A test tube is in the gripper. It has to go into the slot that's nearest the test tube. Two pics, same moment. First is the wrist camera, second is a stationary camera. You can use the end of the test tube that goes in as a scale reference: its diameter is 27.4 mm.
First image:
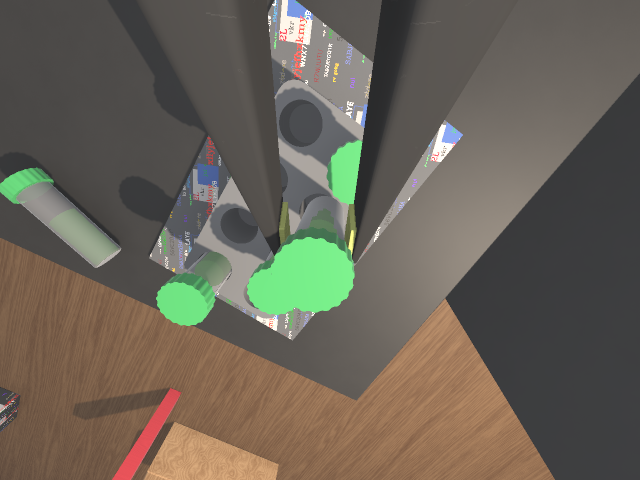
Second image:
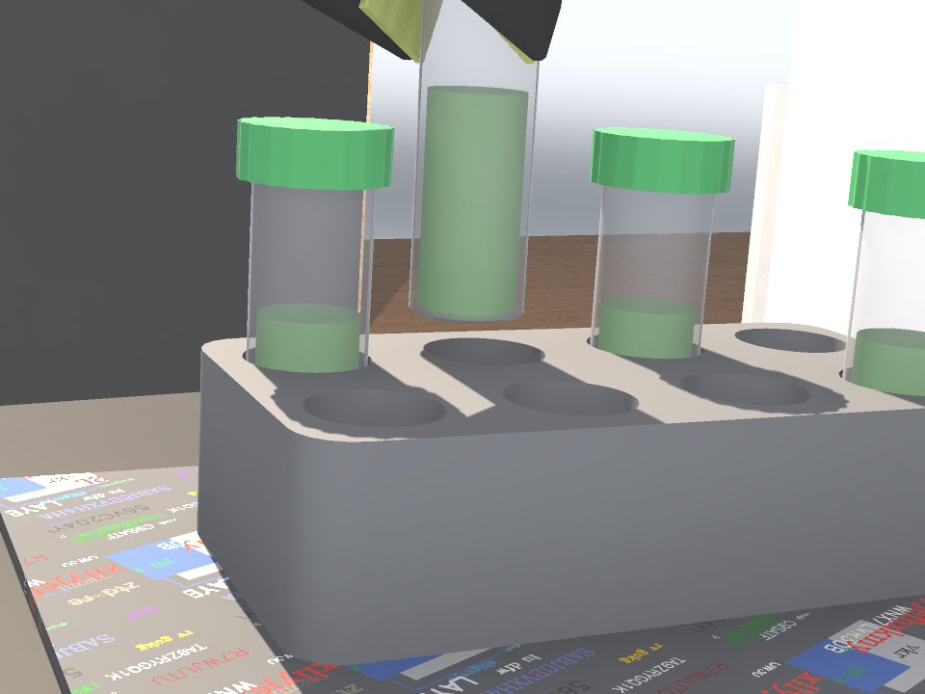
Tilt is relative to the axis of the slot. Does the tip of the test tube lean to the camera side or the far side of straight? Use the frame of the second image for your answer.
It leans to the far side, by 1.5°.

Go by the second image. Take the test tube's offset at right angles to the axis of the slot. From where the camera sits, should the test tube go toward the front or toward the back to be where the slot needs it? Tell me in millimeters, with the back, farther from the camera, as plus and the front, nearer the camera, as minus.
-1.3 mm

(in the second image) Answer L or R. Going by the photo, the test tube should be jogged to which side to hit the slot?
R

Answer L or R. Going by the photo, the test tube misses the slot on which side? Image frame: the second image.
L
